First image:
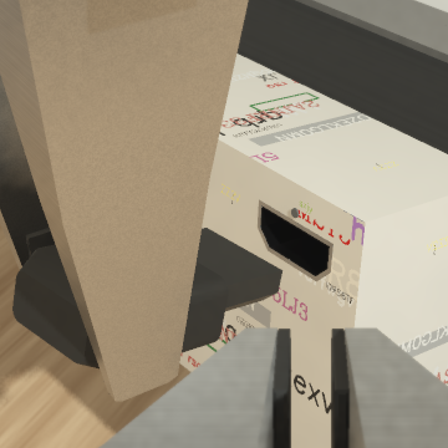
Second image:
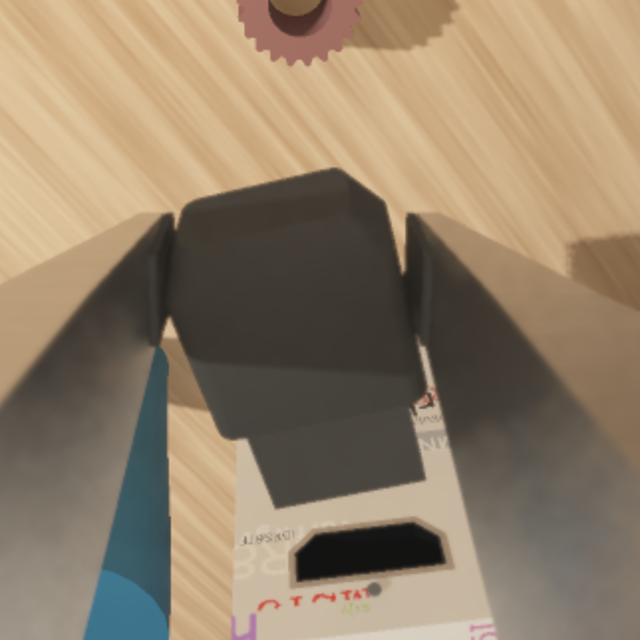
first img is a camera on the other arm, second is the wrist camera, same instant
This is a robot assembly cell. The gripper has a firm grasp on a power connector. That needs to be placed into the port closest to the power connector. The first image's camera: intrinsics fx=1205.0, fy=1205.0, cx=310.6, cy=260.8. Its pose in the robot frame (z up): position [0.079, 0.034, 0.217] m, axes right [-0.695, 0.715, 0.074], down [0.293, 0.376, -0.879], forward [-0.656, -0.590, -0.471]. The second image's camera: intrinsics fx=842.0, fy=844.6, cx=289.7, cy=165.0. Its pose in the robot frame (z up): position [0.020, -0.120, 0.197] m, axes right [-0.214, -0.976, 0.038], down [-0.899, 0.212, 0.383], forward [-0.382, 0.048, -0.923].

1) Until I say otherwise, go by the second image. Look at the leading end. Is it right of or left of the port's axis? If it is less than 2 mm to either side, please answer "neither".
neither

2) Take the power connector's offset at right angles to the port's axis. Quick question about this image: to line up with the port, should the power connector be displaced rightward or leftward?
It should be displaced rightward.

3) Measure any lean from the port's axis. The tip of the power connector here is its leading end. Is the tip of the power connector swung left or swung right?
It's swung right.

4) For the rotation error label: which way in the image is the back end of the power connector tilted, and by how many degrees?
Left, 7°

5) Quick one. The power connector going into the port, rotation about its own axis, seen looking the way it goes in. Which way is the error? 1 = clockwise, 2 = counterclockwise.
1

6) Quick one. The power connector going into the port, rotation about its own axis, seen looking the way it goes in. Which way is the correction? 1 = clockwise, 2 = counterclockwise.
2

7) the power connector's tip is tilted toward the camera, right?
no

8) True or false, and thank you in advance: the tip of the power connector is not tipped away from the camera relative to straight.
False
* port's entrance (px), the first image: [293, 243]
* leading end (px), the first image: [241, 266]
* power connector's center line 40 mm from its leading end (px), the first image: [76, 309]
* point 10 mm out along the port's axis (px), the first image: [254, 256]
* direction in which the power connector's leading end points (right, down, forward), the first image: [0.65, -0.18, 0.74]
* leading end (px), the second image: [347, 472]
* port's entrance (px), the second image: [367, 549]
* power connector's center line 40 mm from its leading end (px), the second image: [275, 246]
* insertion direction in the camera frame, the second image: [0.12, 0.92, 0.38]
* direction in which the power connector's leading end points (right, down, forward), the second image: [0.24, 0.83, 0.51]
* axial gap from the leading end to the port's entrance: 14.4 mm
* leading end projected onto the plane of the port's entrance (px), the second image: [357, 549]
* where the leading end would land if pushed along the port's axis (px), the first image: [298, 247]

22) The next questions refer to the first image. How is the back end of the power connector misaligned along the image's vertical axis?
Tilted up
